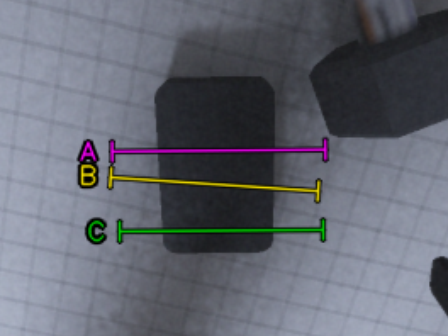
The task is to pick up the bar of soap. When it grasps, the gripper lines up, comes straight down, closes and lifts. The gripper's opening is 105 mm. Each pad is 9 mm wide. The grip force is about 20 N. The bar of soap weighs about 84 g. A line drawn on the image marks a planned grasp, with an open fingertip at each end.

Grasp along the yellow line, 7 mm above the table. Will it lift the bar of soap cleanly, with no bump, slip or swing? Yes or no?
Yes
